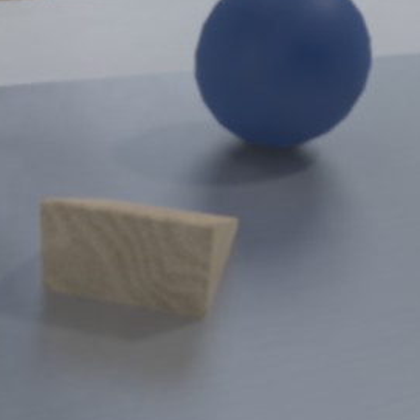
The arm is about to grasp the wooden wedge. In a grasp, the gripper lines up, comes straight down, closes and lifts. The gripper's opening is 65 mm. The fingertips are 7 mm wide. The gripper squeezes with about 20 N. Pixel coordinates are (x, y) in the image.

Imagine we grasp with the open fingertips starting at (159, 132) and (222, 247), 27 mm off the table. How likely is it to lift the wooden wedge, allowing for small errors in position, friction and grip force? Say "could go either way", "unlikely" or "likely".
unlikely
